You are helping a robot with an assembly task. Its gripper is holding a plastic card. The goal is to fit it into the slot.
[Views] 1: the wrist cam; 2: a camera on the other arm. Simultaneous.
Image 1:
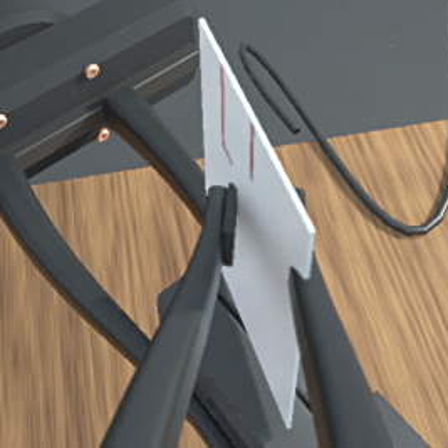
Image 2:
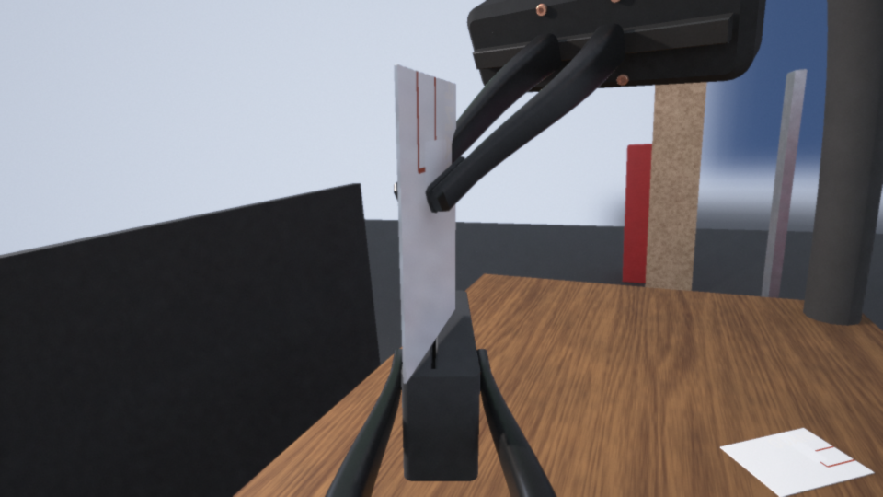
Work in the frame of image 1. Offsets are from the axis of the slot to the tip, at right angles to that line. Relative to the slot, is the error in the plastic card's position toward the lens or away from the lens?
Away from the lens

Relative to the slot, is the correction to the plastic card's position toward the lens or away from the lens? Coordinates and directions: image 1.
Toward the lens

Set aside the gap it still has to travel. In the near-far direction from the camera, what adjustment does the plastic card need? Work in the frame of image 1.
Move it nearer the camera.

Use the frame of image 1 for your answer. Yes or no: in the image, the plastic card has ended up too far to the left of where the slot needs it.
Yes

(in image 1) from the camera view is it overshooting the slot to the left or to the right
to the left

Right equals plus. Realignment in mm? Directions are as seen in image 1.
7 mm

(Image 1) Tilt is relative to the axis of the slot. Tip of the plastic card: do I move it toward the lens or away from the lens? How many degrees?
Away from the lens, 2°

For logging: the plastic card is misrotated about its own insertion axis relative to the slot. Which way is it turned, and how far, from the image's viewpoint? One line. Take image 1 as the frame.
clockwise 17 degrees

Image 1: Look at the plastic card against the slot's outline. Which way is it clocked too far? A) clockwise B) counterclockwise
A

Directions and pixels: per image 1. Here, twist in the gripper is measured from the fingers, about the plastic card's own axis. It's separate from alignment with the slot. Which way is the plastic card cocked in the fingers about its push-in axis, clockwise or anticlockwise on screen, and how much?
anticlockwise, 24°
